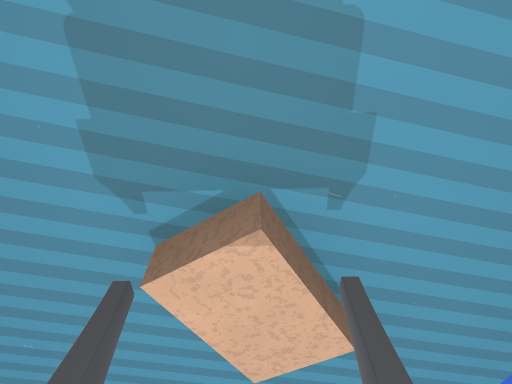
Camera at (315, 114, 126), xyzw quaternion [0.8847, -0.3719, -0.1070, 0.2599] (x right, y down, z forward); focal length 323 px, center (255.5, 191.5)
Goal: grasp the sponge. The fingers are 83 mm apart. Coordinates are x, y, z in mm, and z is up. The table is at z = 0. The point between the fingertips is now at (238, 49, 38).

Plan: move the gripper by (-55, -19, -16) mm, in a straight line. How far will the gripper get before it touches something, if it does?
About 40 mm
